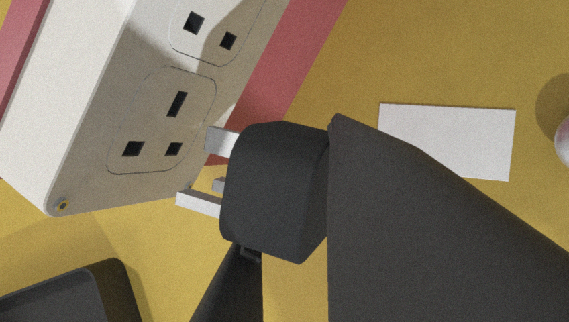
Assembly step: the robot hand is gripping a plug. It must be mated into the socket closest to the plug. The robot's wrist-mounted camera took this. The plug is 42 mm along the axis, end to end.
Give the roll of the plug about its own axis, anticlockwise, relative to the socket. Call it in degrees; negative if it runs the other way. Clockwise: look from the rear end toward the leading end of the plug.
5.7
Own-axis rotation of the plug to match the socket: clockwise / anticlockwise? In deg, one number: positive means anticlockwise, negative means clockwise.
-5.7
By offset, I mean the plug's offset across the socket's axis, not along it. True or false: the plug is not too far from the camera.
False
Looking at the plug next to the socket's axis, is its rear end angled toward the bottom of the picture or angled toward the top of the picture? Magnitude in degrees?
16.6° up
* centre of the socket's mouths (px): (167, 124)
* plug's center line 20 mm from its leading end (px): (260, 176)
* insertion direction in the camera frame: [-0.81, -0.52, 0.28]
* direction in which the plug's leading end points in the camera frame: [-0.92, -0.24, 0.30]
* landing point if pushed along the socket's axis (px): (163, 132)
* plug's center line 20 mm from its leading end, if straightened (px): (253, 194)
